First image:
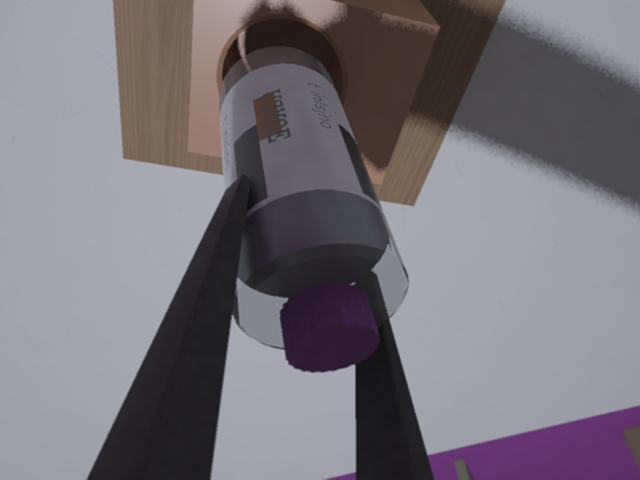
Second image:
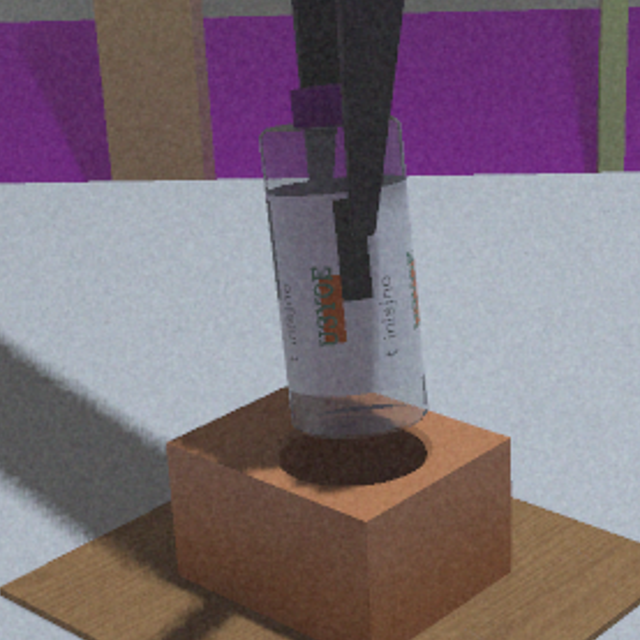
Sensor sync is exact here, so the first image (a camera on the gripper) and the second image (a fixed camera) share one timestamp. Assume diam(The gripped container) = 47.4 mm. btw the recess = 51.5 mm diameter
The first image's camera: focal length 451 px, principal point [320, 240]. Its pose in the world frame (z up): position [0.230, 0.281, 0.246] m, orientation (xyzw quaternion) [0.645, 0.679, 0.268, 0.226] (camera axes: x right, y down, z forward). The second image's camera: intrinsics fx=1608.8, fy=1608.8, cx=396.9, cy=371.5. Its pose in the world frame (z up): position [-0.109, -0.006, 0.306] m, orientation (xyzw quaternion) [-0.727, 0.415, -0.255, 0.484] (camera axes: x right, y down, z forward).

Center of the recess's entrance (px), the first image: [282, 84]
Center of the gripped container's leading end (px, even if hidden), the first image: [277, 100]
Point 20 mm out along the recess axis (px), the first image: [281, 104]
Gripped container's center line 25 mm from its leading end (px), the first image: [285, 136]
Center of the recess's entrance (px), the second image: [353, 449]
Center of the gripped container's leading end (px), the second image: [361, 421]
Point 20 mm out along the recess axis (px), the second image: [350, 397]
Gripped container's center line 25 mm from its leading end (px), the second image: [353, 351]
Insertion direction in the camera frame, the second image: [0.03, 0.92, 0.40]
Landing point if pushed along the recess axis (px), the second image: [362, 447]
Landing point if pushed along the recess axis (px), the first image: [278, 90]
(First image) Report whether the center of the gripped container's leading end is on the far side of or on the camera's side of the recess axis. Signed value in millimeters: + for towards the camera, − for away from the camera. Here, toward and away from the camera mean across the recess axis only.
-2.9
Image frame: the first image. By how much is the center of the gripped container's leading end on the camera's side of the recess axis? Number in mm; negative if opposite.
-2.9
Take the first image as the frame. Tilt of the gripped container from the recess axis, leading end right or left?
Left
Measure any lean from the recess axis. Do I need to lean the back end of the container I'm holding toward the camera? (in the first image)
Yes.
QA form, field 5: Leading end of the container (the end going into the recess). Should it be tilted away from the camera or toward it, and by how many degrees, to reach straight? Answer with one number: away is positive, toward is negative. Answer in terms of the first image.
6°
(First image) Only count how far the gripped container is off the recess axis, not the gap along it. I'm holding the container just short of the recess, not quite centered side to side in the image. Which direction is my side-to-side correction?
Rightward.
